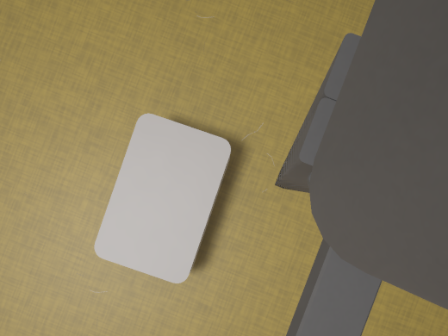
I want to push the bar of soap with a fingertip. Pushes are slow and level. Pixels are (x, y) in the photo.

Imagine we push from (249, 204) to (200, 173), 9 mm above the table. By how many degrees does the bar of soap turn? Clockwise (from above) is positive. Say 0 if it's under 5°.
-17
